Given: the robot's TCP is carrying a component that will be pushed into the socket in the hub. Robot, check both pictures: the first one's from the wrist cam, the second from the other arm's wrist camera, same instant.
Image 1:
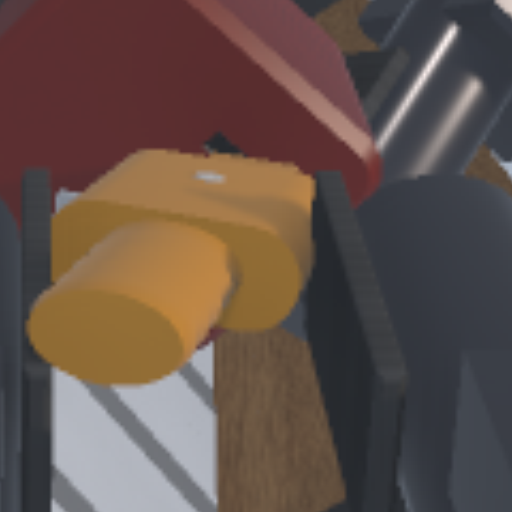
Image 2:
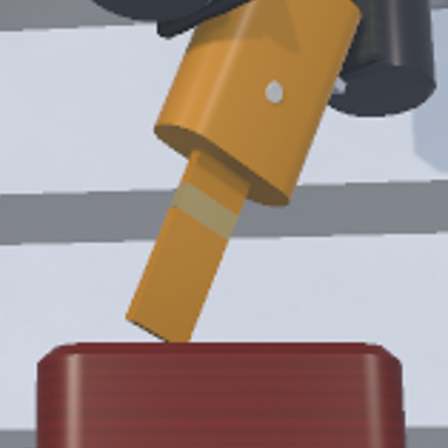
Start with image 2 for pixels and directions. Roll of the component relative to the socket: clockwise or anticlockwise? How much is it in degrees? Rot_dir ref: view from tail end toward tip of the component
38° anticlockwise
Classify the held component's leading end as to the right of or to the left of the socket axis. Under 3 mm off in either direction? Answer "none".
none
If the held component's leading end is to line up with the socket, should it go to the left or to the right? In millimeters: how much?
0 mm
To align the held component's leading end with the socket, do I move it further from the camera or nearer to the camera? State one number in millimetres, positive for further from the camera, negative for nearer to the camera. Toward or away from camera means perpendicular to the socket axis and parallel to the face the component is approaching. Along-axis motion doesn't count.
1
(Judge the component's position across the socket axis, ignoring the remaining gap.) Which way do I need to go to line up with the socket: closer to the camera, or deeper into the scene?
Deeper into the scene.
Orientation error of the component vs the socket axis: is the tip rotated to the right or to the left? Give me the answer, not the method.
left
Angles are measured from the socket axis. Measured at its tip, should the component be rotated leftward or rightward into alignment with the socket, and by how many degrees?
Rightward, 22°
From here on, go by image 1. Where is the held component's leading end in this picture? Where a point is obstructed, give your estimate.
[255, 166]
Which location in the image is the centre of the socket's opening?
[242, 166]
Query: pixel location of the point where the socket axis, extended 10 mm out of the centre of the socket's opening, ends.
[254, 222]
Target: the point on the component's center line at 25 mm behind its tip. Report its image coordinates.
[205, 222]
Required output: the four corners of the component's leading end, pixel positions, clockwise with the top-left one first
[214, 151], [298, 165], [296, 180], [212, 167]
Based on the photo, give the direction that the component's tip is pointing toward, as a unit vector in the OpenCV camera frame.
[0.25, -0.07, 0.96]
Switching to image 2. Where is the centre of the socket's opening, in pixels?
[153, 360]
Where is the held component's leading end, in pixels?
[155, 335]
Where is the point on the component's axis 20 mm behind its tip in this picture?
[229, 149]
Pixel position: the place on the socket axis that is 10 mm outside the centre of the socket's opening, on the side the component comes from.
[152, 260]
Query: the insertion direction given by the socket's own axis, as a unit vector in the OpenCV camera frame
[0.00, 0.97, -0.26]
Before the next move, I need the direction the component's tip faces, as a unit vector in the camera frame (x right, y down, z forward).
[-0.37, 0.90, -0.21]
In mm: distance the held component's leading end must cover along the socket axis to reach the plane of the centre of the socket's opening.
2 mm
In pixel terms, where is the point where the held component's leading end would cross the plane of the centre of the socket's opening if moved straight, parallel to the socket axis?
[155, 357]
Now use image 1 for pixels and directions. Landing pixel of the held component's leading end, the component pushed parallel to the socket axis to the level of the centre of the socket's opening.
[252, 154]
